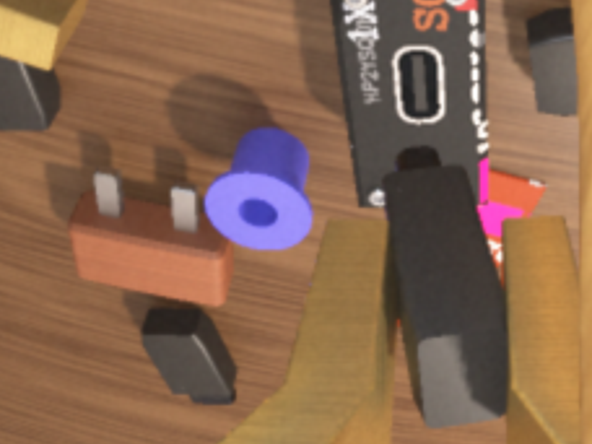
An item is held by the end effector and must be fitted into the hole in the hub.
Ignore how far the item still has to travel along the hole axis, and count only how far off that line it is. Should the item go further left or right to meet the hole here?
left
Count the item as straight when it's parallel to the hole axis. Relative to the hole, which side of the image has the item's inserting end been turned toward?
Left
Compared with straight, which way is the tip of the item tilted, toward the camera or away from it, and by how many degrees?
Away from the camera, 6°
